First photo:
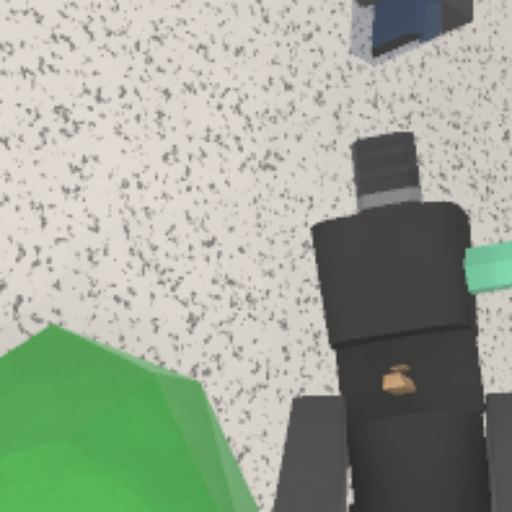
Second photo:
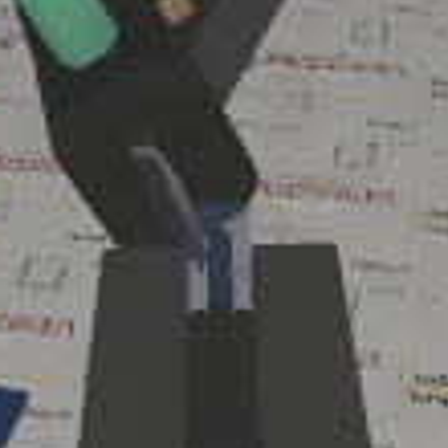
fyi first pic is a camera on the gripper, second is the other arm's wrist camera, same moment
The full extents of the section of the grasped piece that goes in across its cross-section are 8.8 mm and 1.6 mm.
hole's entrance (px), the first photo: (394, 44)
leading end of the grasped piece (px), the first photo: (380, 136)
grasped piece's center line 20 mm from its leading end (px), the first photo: (398, 285)
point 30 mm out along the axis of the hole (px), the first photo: (385, 253)
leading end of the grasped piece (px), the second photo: (185, 235)
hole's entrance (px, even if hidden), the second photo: (219, 267)
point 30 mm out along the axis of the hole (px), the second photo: (215, 76)
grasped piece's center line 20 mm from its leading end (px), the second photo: (138, 116)
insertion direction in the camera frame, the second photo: [0.01, 0.35, -0.94]
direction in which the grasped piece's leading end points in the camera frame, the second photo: [0.23, 0.34, -0.91]
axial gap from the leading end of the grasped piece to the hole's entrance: 11.2 mm
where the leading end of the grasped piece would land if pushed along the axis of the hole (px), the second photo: (185, 315)
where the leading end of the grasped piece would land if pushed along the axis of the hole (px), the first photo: (384, 63)
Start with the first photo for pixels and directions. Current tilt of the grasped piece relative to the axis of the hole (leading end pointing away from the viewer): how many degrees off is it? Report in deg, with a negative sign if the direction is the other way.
-9.3
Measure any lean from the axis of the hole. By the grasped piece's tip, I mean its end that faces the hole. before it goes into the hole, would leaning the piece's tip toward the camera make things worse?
yes
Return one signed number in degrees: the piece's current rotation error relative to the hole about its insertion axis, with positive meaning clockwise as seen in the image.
27.6
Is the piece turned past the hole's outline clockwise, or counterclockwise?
clockwise
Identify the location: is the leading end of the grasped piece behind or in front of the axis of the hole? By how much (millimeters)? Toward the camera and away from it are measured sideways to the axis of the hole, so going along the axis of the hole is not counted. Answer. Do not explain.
behind, 5.3 mm
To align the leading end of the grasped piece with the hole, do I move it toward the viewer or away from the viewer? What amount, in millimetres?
toward, 5.3 mm
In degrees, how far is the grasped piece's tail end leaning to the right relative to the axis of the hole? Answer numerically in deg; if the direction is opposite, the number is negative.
9.0
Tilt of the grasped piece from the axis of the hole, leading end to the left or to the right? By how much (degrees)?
left, 9.0 deg
